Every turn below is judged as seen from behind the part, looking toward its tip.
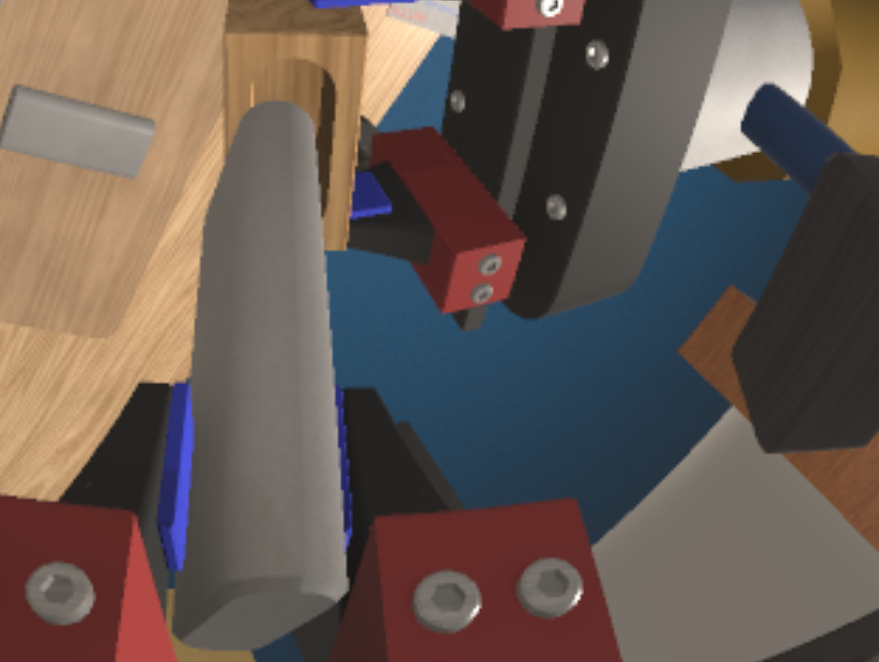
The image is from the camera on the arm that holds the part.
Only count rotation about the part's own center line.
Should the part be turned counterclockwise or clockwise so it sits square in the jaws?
counterclockwise
